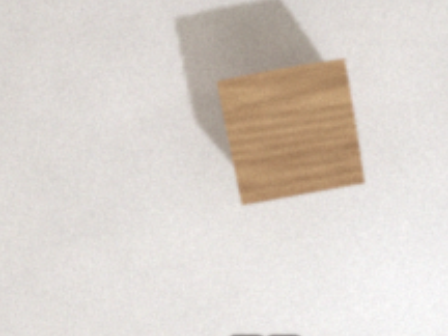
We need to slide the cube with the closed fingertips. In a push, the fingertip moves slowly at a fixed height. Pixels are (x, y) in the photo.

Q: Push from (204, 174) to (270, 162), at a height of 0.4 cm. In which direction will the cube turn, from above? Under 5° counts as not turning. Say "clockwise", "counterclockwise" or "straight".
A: counterclockwise

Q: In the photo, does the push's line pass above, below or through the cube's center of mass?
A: Below it

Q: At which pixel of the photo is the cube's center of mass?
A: (289, 127)
